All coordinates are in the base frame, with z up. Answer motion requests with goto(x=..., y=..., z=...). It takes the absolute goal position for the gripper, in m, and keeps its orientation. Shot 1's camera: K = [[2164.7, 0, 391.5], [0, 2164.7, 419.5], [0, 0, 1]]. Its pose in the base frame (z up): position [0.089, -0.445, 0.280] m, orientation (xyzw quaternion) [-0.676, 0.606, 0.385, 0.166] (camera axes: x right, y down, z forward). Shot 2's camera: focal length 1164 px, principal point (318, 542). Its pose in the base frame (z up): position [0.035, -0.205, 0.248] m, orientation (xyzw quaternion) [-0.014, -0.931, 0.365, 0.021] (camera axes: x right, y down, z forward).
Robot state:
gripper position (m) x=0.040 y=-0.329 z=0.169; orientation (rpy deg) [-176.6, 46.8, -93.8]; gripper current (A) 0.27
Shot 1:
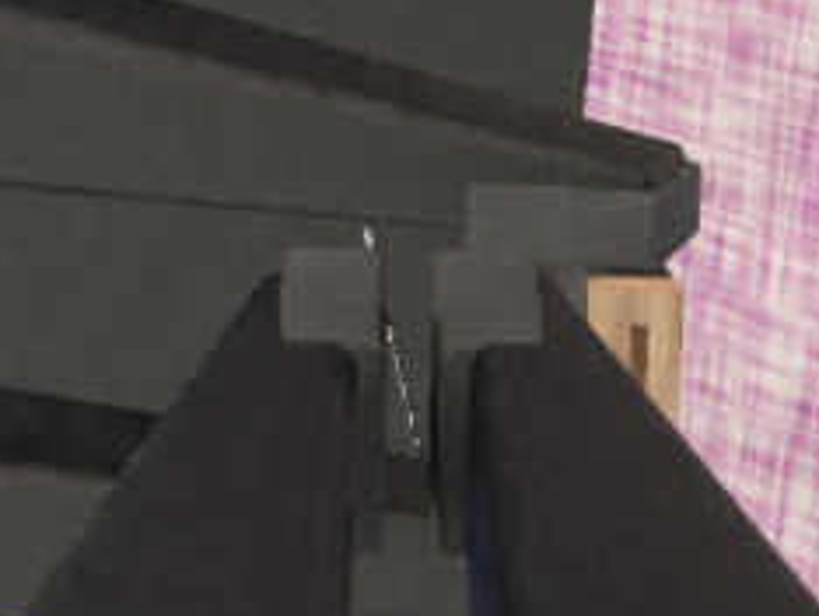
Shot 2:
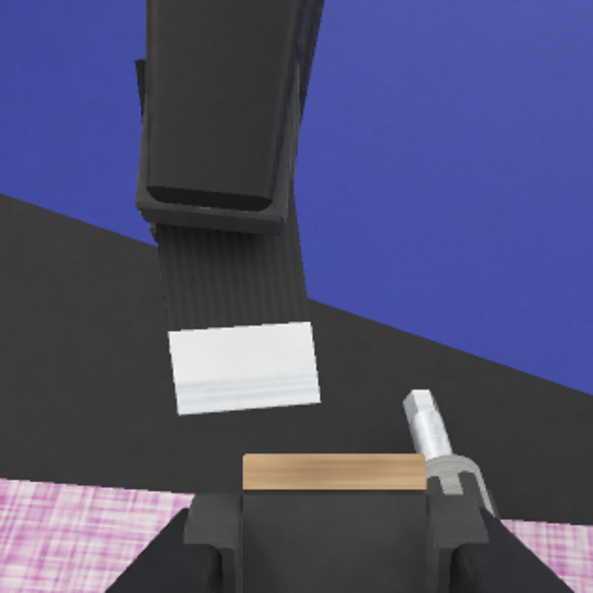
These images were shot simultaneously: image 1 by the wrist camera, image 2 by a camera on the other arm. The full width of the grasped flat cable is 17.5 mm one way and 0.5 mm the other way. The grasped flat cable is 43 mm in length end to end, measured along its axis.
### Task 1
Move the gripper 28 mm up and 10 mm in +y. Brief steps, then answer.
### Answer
Now at x=0.040 y=-0.329 z=0.169
Move by x=0.000 y=0.010 z=0.028
x: 0.040 + 0.000 = 0.040
y: -0.329 + 0.010 = -0.319
z: 0.169 + 0.028 = 0.197
Answer: goto(x=0.040, y=-0.319, z=0.197)
